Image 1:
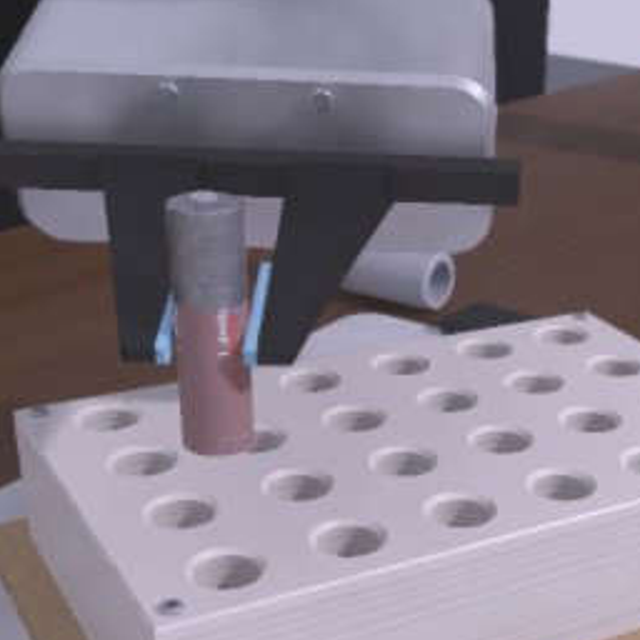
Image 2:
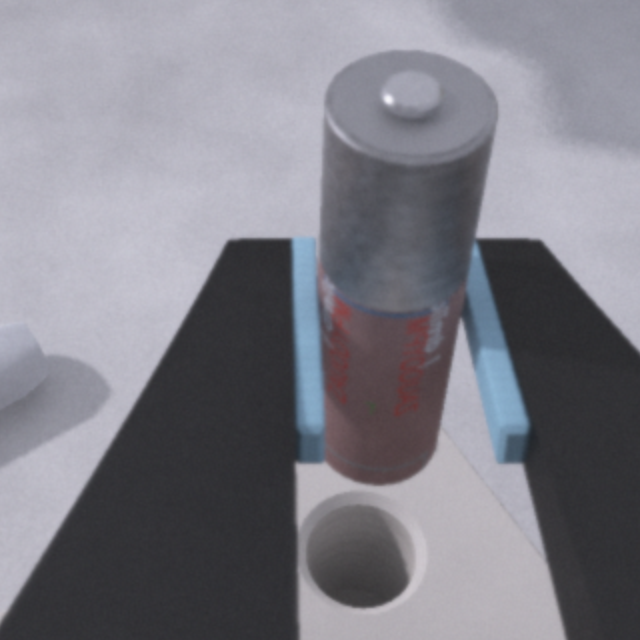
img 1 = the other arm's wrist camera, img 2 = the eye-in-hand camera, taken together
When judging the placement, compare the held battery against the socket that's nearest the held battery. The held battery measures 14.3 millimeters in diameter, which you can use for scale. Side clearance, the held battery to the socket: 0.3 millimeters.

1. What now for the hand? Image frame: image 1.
It's lined up and straight, so slide it straight in.
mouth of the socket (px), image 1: (226, 567)
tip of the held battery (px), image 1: (218, 442)
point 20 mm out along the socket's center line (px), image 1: (221, 484)
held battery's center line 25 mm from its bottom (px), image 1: (211, 327)
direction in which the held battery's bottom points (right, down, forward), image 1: [-0.05, 0.89, 0.45]
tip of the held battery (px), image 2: (375, 431)
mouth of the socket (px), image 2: (361, 550)
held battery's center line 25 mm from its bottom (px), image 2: (390, 293)
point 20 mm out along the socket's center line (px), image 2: (370, 472)
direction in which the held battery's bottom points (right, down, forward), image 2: [0.00, 0.69, 0.72]
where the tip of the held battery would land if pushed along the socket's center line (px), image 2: (361, 551)
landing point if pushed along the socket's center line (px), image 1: (226, 567)
